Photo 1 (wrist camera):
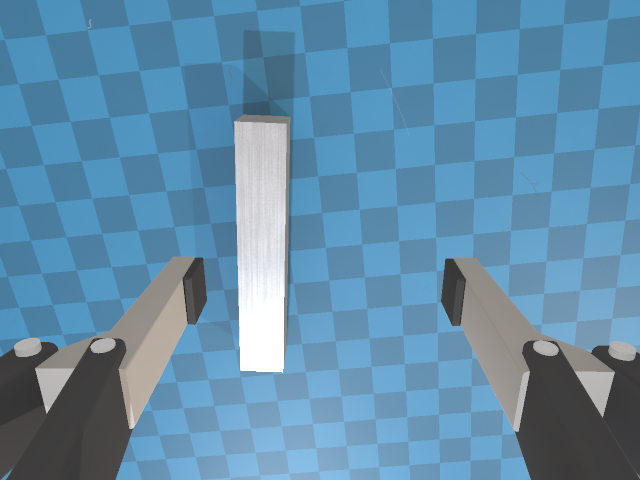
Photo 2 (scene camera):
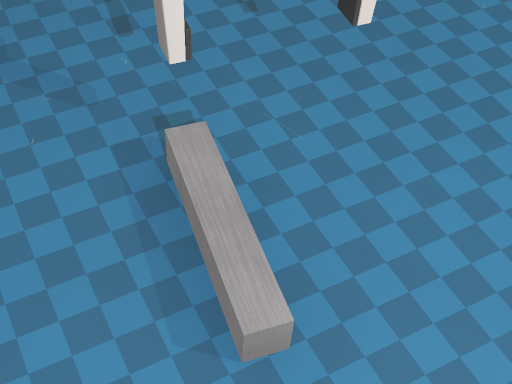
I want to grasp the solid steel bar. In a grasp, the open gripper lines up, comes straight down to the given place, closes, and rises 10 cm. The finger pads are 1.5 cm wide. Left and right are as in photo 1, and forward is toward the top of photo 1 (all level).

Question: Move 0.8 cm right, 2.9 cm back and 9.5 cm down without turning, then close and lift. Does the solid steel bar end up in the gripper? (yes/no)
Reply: no

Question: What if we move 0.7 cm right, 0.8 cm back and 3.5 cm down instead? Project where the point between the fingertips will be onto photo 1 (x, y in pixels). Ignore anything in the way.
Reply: (342, 258)

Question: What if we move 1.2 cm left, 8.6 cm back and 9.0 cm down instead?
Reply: (301, 348)

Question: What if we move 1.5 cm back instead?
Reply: (323, 323)

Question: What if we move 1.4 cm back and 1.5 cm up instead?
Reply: (323, 345)

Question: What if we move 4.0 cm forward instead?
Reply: (324, 146)

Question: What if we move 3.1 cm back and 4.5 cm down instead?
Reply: (323, 299)

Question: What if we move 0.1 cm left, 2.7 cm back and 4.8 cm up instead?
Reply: (320, 473)

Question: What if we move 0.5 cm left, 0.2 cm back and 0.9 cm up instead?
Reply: (308, 300)
